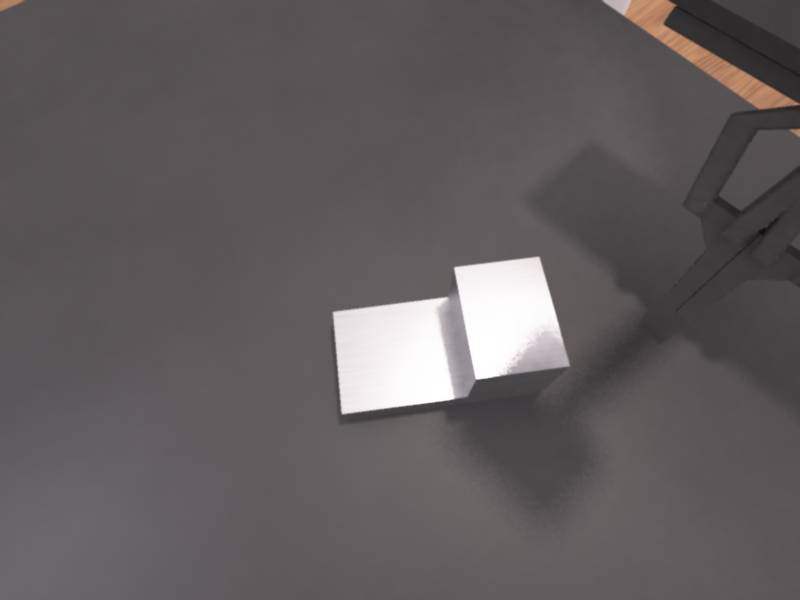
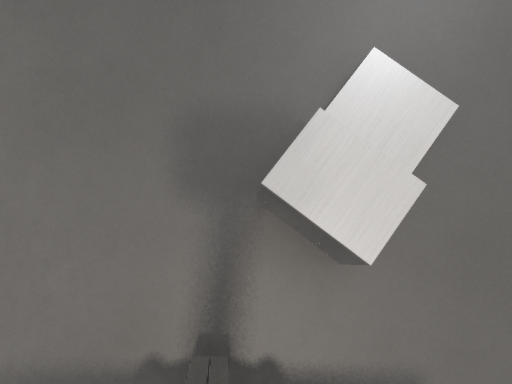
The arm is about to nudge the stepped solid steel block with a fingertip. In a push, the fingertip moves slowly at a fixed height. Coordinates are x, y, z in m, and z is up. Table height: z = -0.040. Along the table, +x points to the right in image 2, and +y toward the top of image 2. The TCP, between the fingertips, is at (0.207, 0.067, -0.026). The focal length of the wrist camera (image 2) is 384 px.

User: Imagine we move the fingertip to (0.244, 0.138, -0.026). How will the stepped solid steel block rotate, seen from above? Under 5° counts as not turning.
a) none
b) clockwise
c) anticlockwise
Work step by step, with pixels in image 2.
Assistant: The push goes from (210, 370) to (317, 161).
In image 2, it goes mostly up.
The center of mass is at (347, 170).
The push's line passes left of the center of mass.
Pushing up, left of the center of mass, turns it clockwise.
Answer: b

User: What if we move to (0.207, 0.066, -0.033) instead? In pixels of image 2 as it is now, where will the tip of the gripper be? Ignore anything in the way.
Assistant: (212, 368)
